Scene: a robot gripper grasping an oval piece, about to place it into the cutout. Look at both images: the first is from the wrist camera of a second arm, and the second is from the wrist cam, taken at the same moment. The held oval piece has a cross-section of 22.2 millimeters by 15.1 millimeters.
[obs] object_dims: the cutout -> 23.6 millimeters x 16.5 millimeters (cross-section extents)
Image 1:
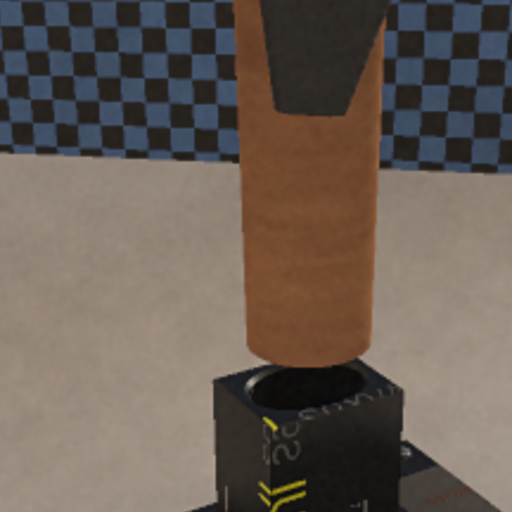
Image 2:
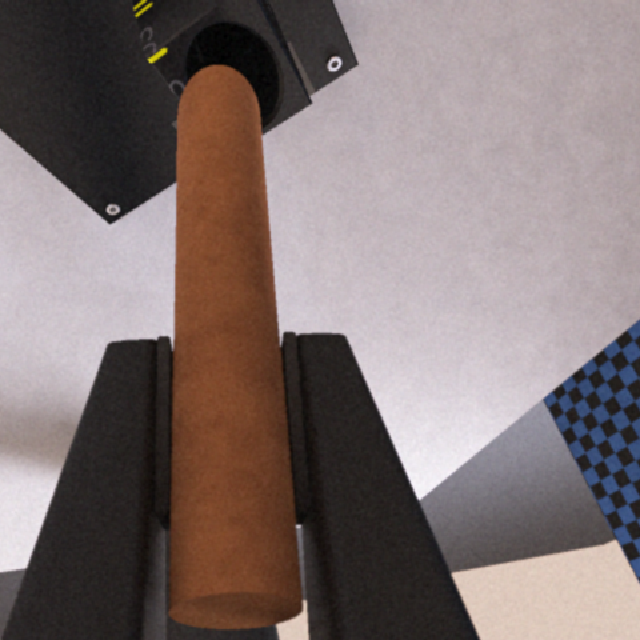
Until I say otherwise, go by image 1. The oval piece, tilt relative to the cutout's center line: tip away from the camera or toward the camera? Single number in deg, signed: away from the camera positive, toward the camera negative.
10

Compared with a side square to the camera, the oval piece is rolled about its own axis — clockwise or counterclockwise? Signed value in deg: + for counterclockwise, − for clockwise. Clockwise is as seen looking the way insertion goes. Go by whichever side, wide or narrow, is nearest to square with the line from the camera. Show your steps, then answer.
Across its tip, its midline runs from [247, 343] to [370, 340]
Square to the camera, that would run from [247, 341] to [370, 341]
So it's rolled about 3° counterclockwise
So: 3

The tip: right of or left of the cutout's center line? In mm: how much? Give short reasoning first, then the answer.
Tip at [308, 341], cutout at [307, 383]
Gap along the axis ≈ 11.4 mm
Pushed straight in, it lands at [308, 397]
Its miss has a component of 1.4 px right
Scale that way ≈ 5.42 px/mm
Offset = 1.4 / 5.42 = 0.3 mm
So: right, 0.3 mm

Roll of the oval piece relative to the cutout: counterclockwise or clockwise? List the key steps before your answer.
Across its tip, its midline runs from [247, 343] to [370, 340]
Matched to the cutout, that would run from [255, 361] to [359, 322]
So it's rolled about 29° clockwise
So: clockwise

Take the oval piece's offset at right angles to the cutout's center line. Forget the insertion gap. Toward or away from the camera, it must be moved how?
Away from the camera

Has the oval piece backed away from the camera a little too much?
No
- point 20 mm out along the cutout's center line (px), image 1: [307, 285]
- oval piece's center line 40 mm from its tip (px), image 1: [309, 137]
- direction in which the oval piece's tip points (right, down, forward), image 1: [0.05, 0.83, 0.55]
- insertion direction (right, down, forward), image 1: [0.03, 0.92, 0.40]
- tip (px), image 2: [219, 124]
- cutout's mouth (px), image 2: [235, 82]
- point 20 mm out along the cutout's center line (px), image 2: [258, 151]
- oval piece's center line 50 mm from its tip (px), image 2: [227, 350]
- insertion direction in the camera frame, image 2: [-0.21, -0.86, 0.47]
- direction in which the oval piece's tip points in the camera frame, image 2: [-0.03, -0.87, 0.49]
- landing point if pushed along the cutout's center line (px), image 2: [207, 86]

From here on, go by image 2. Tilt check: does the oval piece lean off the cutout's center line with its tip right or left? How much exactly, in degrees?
right, 9°

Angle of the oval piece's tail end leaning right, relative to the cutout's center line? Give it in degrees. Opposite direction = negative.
-9
